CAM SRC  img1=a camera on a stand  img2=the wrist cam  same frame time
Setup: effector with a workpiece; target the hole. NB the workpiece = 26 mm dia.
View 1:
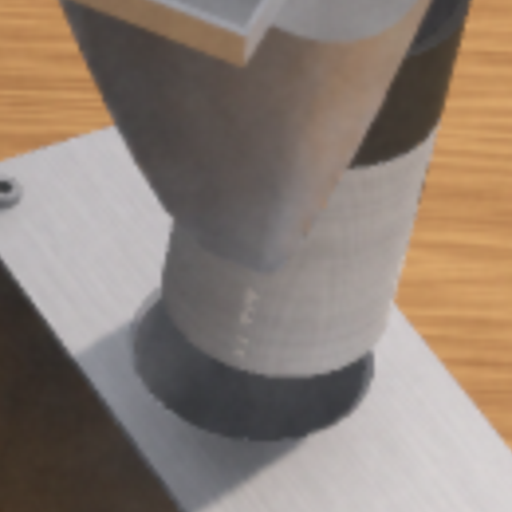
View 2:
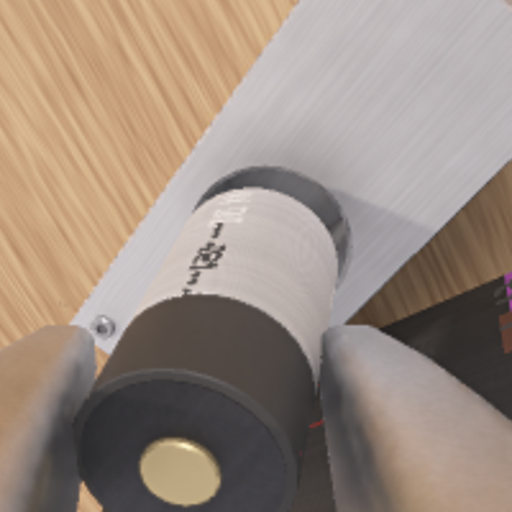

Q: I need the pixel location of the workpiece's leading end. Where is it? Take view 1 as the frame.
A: (274, 296)
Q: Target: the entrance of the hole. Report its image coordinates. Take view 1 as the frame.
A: (250, 351)
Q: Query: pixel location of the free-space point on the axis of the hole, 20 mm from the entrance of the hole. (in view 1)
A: (278, 231)
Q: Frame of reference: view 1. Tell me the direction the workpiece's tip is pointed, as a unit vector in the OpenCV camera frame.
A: [0.03, 0.63, 0.77]
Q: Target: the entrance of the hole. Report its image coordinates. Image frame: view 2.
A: (268, 245)
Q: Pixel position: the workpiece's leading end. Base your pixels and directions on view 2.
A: (256, 264)
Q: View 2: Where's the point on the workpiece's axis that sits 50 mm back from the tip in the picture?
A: (181, 468)
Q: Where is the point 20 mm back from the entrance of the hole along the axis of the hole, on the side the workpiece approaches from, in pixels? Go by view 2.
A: (248, 303)
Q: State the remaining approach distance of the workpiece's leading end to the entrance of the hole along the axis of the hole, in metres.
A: 0.009 m
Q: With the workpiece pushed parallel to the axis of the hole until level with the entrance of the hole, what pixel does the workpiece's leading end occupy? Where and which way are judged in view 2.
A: (265, 239)
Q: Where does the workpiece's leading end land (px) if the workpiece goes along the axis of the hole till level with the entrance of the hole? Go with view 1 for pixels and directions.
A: (261, 352)
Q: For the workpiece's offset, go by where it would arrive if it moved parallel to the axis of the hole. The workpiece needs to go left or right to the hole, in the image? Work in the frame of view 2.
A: Right
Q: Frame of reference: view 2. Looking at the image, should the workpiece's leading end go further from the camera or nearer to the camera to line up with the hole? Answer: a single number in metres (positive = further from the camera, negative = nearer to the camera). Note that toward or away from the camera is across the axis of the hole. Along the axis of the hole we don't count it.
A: +0.001
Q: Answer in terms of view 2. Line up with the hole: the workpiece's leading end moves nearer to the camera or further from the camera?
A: further
